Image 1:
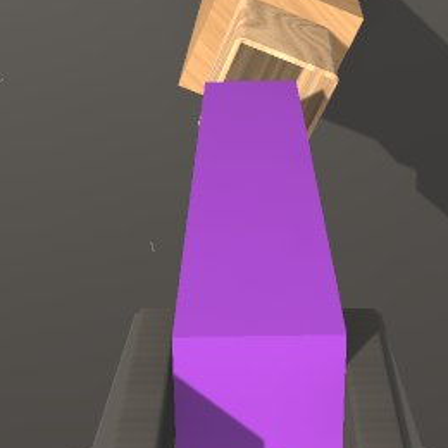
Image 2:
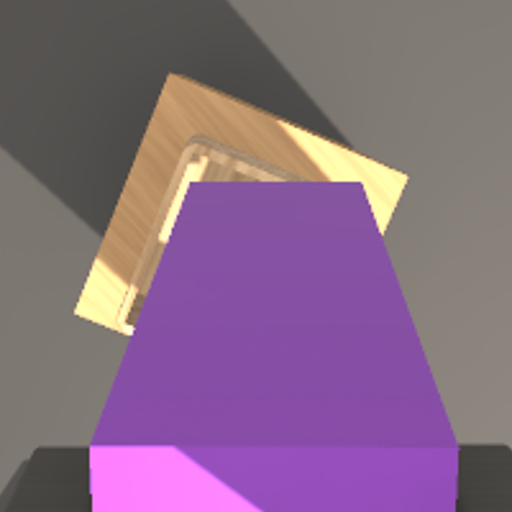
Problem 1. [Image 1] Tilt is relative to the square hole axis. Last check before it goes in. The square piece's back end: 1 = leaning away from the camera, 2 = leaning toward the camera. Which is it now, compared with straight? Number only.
2
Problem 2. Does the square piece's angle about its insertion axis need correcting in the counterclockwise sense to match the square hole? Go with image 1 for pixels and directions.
No.
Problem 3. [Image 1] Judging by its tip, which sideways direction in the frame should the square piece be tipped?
Right
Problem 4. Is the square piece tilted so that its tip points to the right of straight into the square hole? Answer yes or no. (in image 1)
no
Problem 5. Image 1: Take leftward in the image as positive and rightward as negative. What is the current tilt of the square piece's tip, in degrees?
2°
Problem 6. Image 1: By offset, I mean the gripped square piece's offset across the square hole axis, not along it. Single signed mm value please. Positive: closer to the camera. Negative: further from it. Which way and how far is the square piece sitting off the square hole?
-3.2
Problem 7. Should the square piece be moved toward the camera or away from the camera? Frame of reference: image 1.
toward the camera
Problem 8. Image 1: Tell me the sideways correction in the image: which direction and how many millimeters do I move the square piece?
Right, 5.4 mm
